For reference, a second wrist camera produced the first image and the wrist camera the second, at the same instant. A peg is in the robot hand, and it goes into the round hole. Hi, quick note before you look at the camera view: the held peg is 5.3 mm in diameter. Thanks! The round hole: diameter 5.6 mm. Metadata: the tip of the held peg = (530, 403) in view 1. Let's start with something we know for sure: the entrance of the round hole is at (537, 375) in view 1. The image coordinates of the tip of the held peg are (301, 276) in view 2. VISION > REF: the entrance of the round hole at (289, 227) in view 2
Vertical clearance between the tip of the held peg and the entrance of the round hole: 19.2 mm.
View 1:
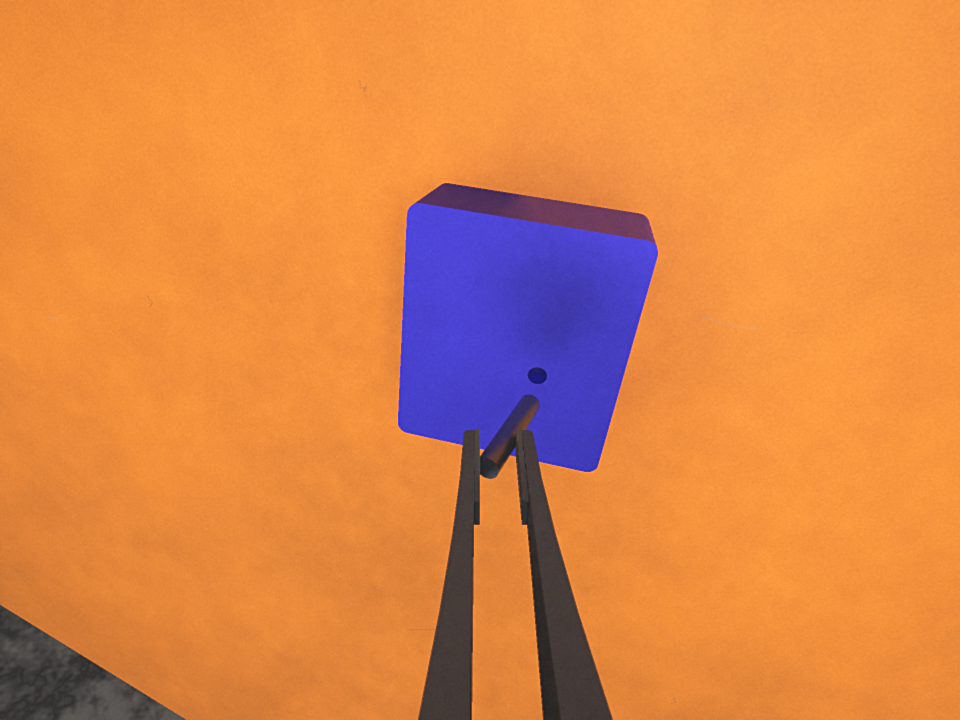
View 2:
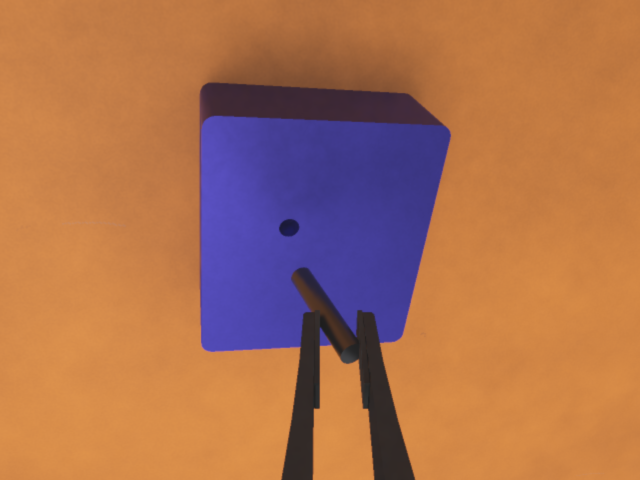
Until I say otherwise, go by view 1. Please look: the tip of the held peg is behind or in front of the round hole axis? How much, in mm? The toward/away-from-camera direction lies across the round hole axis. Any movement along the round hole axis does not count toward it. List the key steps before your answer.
View 1: leading end at (530, 403), round hole at (537, 375)
View 2: leading end at (301, 276), round hole at (289, 227)
Let g be the gap along the axis, d the offset away from view 1's camera, and s the offset to the right in view 1
s ≈ -0.3 mm
In view 1 it looks 7.3 mm out along the axis: 0.5 g + 0.87 d = 7.3
In view 2 it looks 12.2 mm out along the axis: 0.52 g - 0.8 d - 0.3 s = 12.2
Solving: g = 19.2 mm, d = -2.7 mm
So: 2.7 mm in front
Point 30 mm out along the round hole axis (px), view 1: (523, 437)
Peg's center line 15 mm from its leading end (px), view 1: (509, 434)
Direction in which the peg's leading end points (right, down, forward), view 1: [0.39, -0.41, 0.82]
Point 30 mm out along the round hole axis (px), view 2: (309, 293)
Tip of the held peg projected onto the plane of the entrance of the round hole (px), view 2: (289, 236)
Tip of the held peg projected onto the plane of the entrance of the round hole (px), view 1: (538, 367)
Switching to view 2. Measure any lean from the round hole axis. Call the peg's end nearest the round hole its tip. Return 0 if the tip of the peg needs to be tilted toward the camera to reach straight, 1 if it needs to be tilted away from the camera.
1
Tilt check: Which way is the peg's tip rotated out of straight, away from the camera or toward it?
The tip is rotated 4° toward the camera.
